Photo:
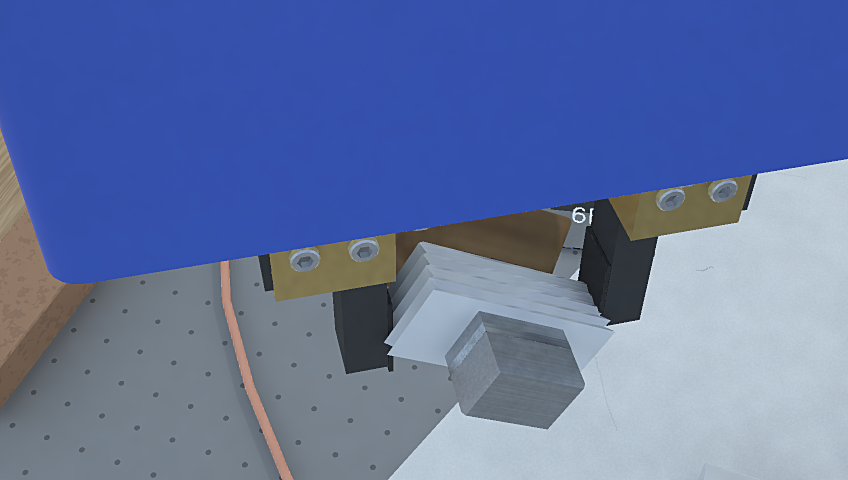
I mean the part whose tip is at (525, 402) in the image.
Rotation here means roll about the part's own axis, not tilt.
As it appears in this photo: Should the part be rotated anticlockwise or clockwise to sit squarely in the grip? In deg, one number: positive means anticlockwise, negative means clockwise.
29
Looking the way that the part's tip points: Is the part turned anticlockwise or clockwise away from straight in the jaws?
Anticlockwise
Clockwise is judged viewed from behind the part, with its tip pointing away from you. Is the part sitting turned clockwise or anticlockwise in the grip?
Anticlockwise
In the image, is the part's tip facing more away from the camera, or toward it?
Toward
